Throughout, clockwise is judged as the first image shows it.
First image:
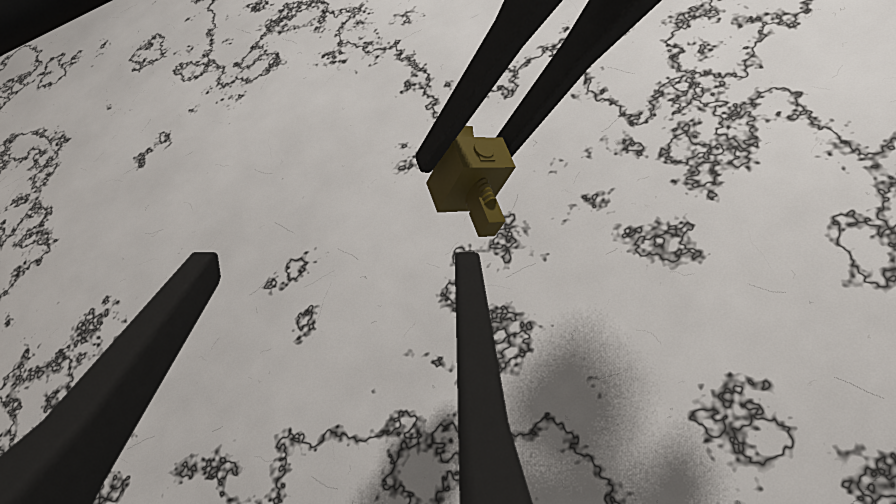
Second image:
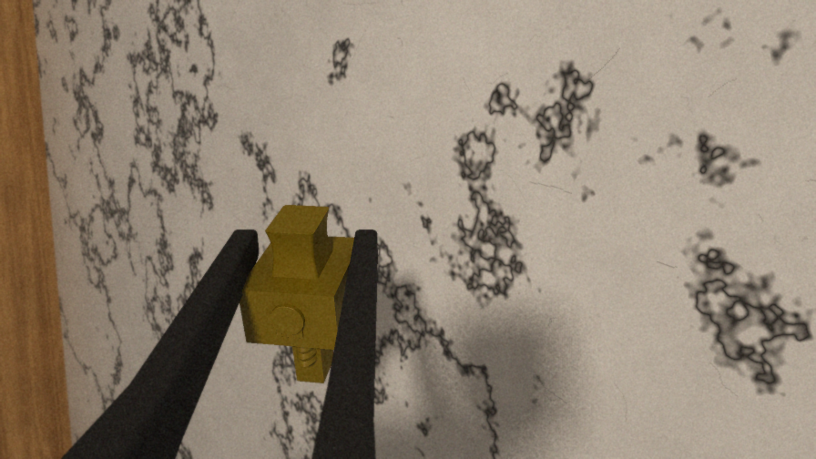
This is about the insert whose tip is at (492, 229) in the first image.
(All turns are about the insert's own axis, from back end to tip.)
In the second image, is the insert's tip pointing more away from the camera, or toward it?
away

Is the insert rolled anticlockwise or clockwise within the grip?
anticlockwise
